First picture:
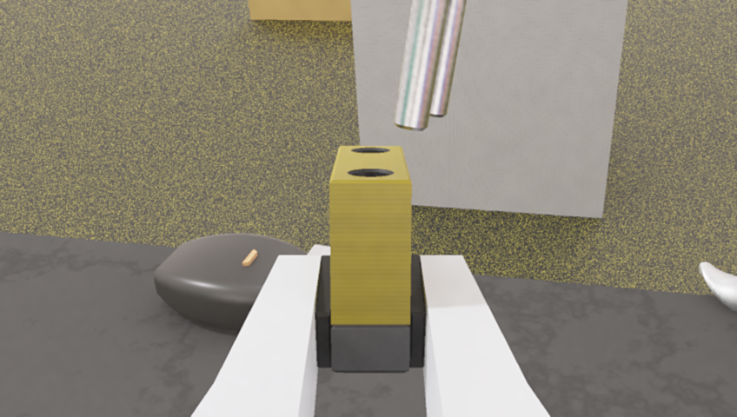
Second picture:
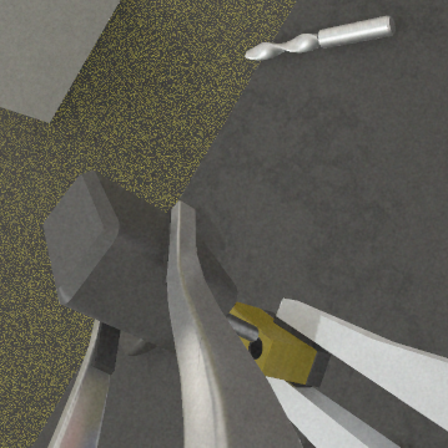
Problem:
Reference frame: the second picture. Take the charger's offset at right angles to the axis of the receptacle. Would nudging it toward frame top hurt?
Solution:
Yes
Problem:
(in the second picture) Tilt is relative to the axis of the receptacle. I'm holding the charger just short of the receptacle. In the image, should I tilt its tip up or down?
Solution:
Up
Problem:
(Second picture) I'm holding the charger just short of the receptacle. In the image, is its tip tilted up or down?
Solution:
Down
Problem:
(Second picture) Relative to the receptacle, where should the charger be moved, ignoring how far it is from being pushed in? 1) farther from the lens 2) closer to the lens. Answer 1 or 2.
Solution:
1
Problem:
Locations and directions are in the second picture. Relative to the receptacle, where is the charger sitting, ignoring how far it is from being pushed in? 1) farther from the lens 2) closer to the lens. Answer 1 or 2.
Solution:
2
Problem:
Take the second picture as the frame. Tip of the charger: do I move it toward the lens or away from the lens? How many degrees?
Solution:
Toward the lens, 3°
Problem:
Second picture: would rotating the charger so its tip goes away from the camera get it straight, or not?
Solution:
no
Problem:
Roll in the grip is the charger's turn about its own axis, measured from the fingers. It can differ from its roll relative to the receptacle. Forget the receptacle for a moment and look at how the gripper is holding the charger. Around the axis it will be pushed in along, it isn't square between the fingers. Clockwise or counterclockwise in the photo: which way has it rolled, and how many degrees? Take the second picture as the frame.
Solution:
counterclockwise, 17 degrees
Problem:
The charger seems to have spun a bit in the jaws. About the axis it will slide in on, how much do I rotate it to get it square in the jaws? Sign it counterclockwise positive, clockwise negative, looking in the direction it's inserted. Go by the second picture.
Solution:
-17°
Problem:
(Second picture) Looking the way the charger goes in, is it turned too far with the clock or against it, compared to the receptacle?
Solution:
With it
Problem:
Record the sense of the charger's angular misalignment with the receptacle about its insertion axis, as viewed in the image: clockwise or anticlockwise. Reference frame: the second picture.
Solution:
clockwise
